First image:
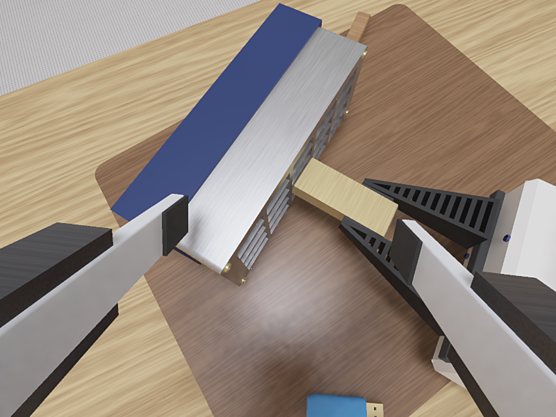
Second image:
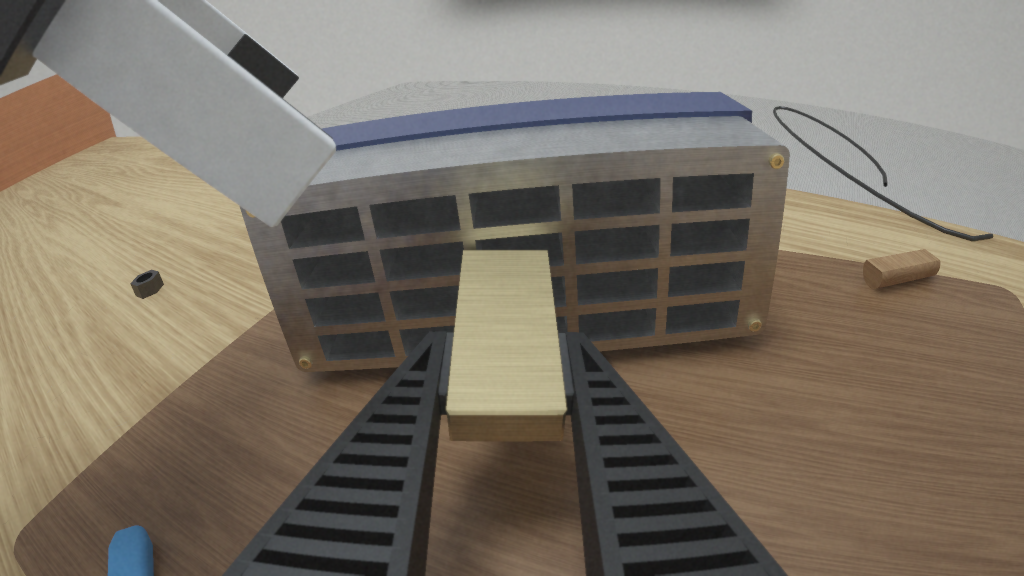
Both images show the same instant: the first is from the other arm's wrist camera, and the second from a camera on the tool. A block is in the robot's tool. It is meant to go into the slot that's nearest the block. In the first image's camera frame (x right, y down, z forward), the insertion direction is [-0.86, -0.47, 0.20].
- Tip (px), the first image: (301, 174)
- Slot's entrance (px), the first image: (302, 166)
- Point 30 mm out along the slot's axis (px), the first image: (338, 184)
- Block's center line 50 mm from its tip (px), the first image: (360, 208)
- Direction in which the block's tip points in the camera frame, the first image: [-0.86, -0.50, 0.12]
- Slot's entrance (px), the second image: (520, 252)
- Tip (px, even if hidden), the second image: (505, 263)
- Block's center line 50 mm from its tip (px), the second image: (505, 365)
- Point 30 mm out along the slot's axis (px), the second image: (522, 299)
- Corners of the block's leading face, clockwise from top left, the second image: (465, 251), (544, 251), (543, 275), (466, 275)
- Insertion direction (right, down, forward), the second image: [-0.01, -0.52, 0.85]
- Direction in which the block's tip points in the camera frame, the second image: [-0.01, -0.58, 0.81]
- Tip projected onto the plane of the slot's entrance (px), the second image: (505, 260)
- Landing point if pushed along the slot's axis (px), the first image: (298, 173)
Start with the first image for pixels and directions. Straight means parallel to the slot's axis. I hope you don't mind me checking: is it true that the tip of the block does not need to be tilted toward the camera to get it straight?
Yes
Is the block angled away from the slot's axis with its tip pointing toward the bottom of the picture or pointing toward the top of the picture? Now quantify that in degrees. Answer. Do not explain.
Up, 1.9 degrees
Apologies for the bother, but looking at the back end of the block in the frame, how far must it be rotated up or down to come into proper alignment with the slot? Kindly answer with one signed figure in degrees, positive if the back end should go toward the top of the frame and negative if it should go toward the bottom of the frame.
+1.9°
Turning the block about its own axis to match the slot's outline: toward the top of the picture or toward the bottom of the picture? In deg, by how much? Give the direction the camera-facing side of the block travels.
Down, 6.1 degrees
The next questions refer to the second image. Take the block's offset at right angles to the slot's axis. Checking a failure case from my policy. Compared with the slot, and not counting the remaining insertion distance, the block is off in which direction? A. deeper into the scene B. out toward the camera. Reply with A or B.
A
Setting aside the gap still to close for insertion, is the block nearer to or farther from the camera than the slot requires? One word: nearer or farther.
farther
